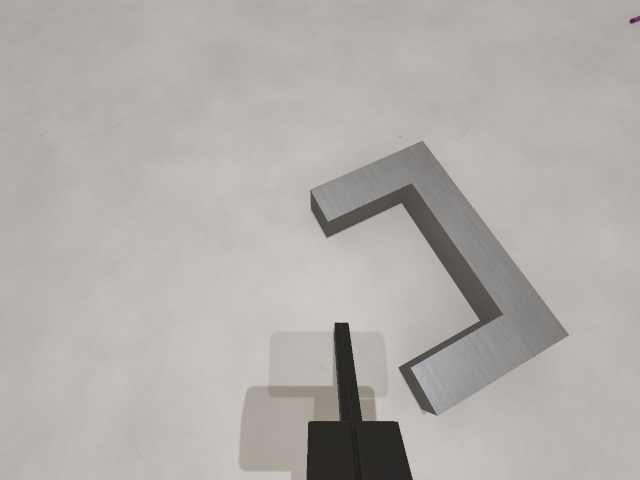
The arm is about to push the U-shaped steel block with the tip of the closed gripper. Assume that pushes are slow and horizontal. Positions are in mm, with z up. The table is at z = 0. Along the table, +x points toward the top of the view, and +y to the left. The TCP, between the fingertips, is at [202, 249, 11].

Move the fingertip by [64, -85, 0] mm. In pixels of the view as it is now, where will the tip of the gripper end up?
[489, 211]

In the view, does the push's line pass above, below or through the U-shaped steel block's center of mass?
Through it

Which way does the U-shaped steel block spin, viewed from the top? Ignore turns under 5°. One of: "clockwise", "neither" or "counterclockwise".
neither
